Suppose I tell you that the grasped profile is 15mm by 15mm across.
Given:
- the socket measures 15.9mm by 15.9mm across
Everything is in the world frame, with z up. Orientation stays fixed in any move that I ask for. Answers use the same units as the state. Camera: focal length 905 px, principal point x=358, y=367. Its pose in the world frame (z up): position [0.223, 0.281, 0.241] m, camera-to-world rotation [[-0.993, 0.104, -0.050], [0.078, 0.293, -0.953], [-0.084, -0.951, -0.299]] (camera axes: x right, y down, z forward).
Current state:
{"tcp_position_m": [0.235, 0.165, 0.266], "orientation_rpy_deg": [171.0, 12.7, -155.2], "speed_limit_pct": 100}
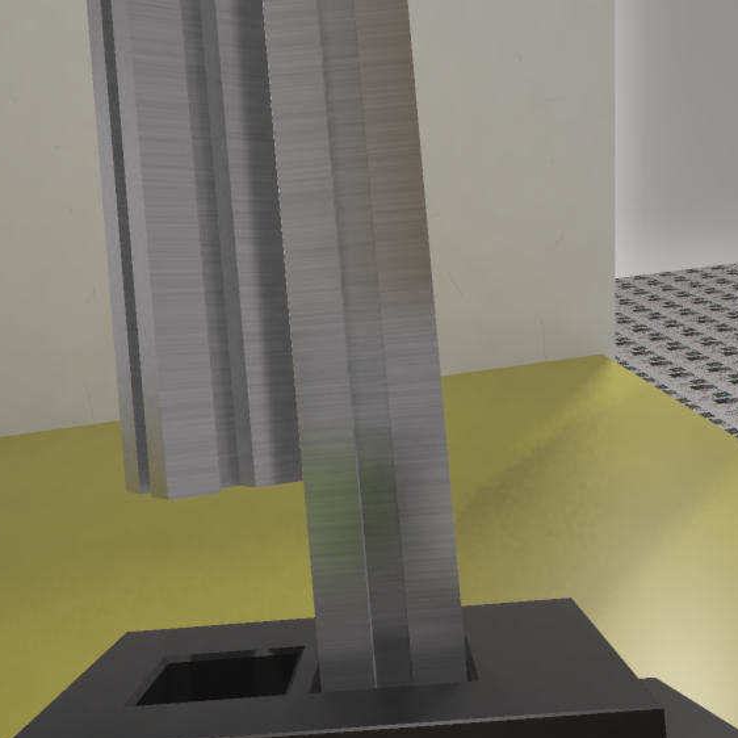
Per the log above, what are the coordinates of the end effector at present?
[0.235, 0.165, 0.266]
